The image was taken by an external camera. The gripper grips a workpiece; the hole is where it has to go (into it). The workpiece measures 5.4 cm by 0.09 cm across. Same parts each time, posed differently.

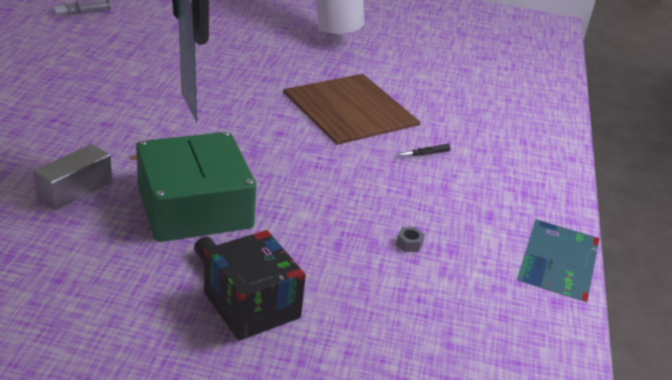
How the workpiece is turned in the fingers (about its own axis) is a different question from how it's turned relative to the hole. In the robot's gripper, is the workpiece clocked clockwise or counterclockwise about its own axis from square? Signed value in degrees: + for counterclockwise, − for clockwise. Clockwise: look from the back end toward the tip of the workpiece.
-3

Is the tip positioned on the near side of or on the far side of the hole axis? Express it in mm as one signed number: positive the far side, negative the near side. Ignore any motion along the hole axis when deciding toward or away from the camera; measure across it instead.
1

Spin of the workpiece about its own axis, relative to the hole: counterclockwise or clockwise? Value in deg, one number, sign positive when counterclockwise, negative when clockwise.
-1
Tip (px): (188,107)
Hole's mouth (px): (195,157)
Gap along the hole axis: 45 mm

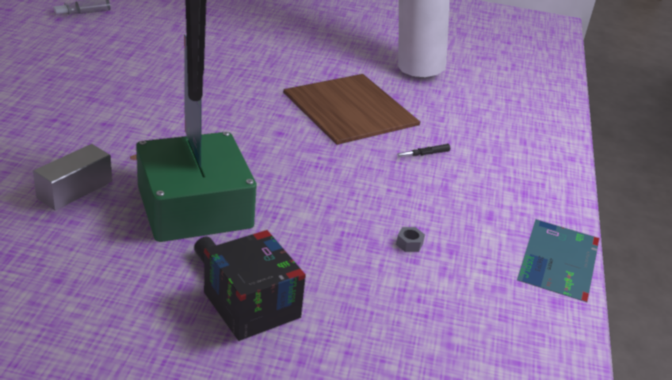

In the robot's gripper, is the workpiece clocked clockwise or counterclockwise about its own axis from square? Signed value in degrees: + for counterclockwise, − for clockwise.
15

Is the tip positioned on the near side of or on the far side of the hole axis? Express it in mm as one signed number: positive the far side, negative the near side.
9

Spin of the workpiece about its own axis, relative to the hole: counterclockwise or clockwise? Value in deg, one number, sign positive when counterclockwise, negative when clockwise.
0
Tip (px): (192,148)
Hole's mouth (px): (195,157)
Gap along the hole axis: 2 mm

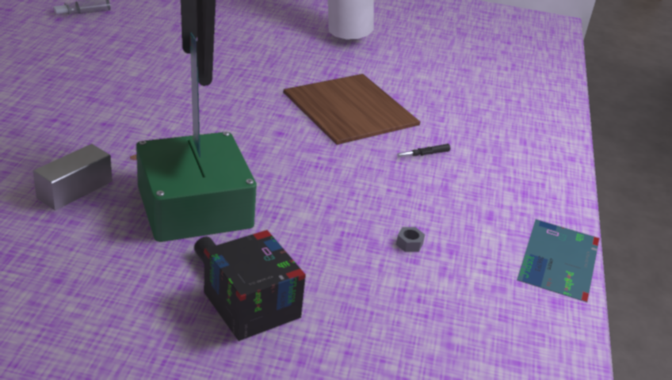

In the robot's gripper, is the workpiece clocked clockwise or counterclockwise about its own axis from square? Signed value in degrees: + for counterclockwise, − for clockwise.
-8

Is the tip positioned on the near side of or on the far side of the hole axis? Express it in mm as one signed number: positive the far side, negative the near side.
-4

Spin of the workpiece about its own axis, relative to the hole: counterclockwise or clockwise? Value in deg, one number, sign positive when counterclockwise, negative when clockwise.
-8
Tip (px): (196,148)
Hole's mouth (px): (195,157)
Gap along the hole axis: 11 mm

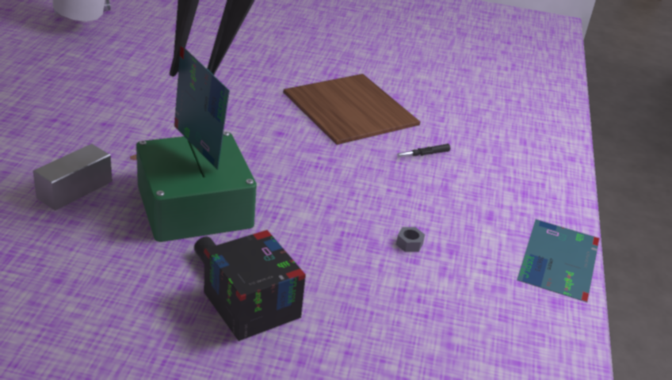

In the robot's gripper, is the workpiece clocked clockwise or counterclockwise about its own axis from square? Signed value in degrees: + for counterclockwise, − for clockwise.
-20

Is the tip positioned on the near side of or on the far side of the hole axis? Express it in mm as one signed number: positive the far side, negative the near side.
0

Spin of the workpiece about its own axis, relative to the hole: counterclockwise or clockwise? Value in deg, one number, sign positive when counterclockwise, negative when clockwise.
26
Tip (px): (195,147)
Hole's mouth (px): (195,157)
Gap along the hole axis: 9 mm
